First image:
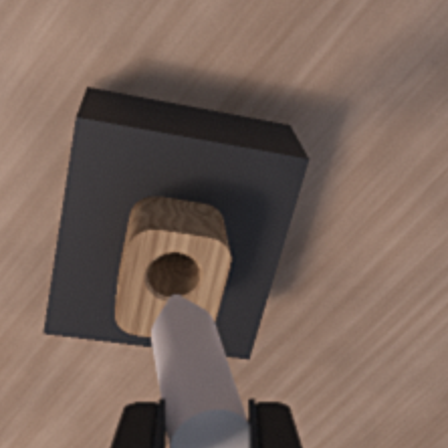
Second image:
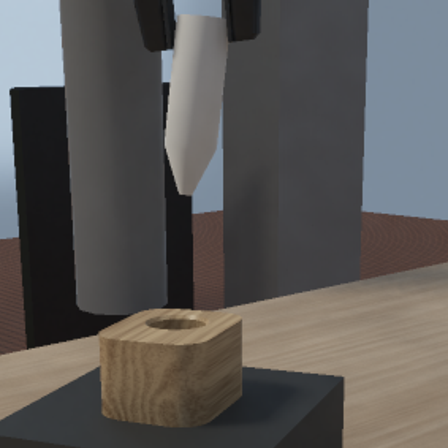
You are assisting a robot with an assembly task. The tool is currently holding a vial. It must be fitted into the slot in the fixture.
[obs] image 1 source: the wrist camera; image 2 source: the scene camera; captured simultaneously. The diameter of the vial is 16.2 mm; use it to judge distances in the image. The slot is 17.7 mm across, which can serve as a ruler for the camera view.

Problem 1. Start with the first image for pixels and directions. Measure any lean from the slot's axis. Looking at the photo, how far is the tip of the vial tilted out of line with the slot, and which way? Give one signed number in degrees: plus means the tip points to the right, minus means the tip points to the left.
-7°
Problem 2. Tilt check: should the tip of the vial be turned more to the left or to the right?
right
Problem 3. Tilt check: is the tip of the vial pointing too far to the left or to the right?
left
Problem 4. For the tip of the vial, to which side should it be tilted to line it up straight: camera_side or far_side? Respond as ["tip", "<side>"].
["tip", "camera_side"]
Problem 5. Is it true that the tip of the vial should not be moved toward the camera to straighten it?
No
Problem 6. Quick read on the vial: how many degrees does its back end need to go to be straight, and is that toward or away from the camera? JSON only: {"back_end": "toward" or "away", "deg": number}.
{"back_end": "away", "deg": 3}
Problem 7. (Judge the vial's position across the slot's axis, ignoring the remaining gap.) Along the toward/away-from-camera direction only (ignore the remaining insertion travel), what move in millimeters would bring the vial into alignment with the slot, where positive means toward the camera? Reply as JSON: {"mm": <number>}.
{"mm": -16.5}
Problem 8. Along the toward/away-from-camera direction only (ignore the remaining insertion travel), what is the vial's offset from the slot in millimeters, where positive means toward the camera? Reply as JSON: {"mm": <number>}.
{"mm": 16.5}
